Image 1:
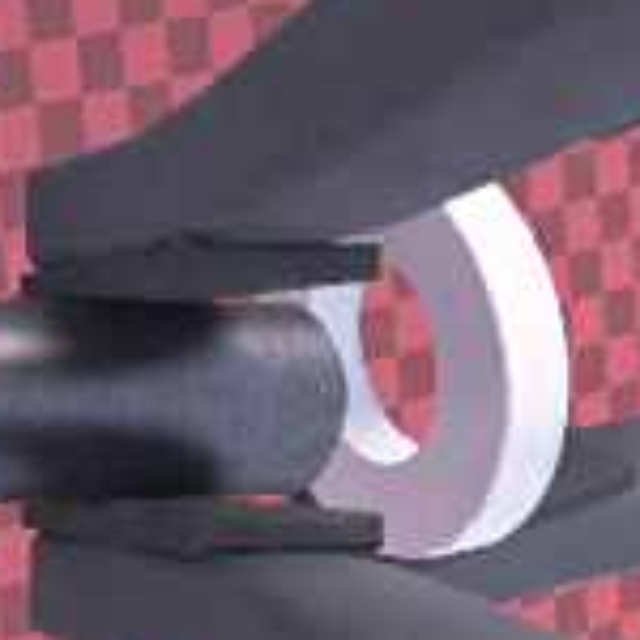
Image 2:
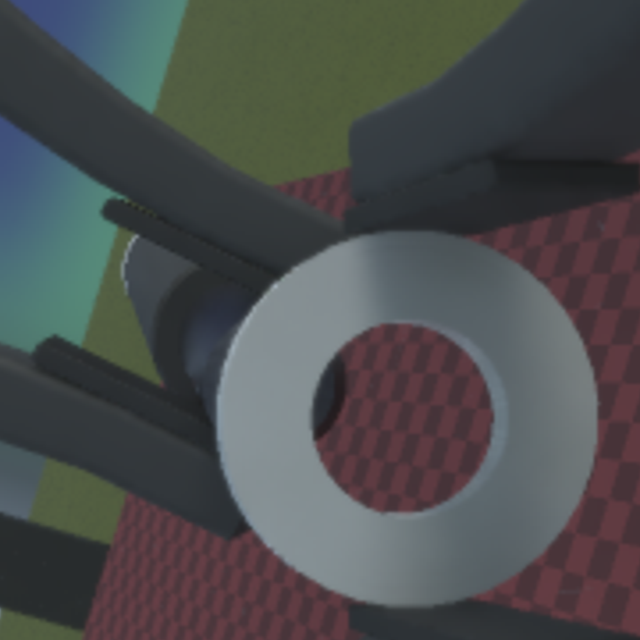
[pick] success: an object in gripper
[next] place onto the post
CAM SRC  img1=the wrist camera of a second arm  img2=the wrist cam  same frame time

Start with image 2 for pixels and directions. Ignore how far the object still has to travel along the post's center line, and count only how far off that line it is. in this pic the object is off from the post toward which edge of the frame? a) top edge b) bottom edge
b
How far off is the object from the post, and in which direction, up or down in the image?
0.9 mm down
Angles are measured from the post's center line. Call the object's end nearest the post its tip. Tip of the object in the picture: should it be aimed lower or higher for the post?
higher
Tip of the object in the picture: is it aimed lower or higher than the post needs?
lower
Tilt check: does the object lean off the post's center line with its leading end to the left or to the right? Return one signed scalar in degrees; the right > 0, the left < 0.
-1
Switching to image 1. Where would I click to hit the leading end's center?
(369, 356)
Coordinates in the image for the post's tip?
(298, 397)
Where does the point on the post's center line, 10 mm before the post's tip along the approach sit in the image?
(418, 396)
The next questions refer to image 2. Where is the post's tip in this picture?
(276, 387)
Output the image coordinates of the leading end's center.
(397, 418)
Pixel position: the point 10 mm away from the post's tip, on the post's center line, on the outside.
(290, 404)
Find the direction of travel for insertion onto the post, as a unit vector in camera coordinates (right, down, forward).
[0.01, -0.17, 0.98]
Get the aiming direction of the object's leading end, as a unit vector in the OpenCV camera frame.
[0.00, 0.00, 1.00]
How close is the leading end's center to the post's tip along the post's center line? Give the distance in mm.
12.3 mm
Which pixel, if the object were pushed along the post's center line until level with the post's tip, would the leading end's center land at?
(372, 396)
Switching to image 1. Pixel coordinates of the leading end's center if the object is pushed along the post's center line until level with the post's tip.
(228, 356)
